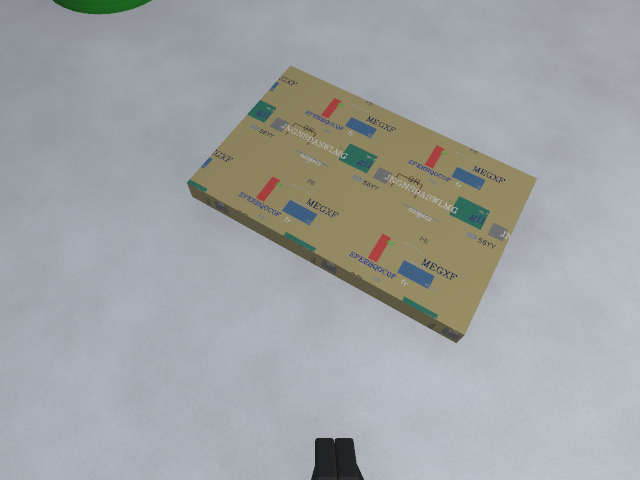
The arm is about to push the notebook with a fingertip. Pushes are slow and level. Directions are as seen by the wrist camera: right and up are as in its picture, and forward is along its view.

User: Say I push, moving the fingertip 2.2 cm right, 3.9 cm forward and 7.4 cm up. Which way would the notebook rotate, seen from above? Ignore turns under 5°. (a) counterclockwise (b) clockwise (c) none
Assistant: a
